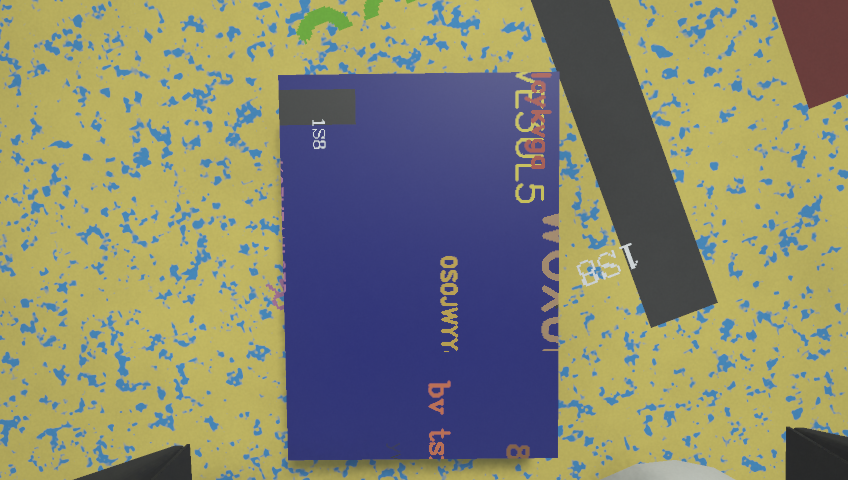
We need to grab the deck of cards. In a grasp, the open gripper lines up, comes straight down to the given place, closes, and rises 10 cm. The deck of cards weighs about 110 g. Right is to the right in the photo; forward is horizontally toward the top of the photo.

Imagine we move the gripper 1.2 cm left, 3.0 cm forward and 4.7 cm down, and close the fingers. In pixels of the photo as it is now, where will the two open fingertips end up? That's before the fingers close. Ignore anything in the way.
(217, 276) and (627, 264)

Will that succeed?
Yes.
